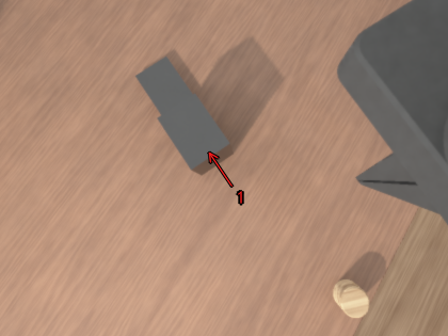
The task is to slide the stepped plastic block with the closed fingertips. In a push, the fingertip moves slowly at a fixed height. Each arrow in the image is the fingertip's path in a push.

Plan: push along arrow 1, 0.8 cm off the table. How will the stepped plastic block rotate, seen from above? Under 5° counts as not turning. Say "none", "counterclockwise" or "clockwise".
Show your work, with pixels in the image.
The push goes from (231, 185) to (209, 153).
In the image, it goes mostly up.
The center of mass is at (193, 129). Projected to the push's height, it's at (196, 133).
The push's line passes through the center of mass.
Pushing up, through the center of mass, slides it with almost no turn.
Answer: none
